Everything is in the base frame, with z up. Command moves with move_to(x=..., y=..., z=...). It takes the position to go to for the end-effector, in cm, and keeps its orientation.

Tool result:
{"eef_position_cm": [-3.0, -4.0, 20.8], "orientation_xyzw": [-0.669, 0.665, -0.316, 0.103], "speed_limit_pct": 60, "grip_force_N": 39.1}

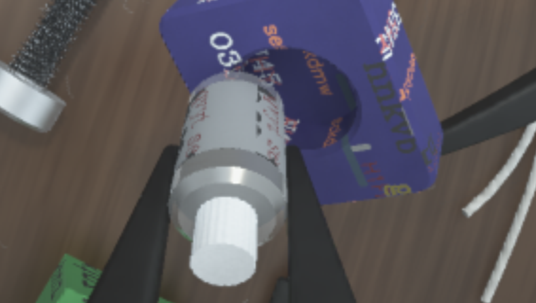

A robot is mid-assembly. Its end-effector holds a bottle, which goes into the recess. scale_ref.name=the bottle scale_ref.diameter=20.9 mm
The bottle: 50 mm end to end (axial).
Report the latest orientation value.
[-0.669, 0.665, -0.316, 0.103]
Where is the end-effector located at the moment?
[-3.0, -4.0, 20.8]
